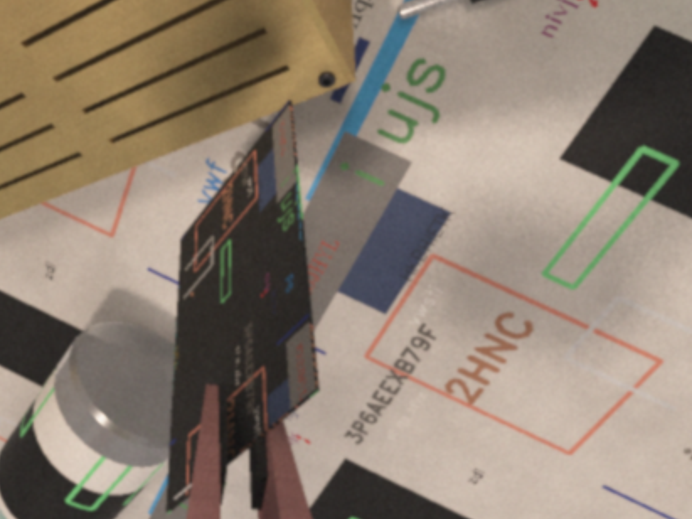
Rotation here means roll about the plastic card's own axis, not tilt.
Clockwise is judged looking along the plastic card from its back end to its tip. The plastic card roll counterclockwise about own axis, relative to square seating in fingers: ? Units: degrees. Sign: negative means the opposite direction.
-24.7
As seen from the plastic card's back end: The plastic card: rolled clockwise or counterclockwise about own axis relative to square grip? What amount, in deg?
clockwise, 24.7°
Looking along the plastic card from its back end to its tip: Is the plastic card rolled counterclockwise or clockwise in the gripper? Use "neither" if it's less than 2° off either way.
clockwise
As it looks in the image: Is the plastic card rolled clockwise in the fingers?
yes
